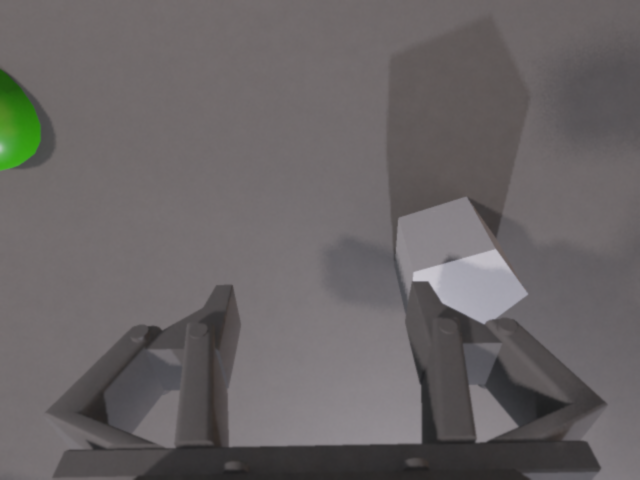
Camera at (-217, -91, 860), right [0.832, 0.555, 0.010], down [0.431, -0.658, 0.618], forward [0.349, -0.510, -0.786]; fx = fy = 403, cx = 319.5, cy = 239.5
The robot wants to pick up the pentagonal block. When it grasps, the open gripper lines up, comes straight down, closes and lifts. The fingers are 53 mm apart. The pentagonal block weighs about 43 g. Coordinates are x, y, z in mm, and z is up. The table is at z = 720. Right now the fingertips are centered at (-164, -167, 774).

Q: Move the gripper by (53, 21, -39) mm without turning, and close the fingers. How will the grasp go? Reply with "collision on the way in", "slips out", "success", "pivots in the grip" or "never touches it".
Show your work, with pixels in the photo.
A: Open fingertips: (393, 255) and (523, 252)
Their height above the table: 15 mm
Way in: clear.
The fingers overlap it by 18 mm from their tips.
Width at the pads: 44 mm
Once gripped, the pads press on it head-on.
Weight: about 43 g
Center of mass: (451, 267), 6 mm horizontally from the middle of where it's gripped
The pads can hold that.
Answer: success
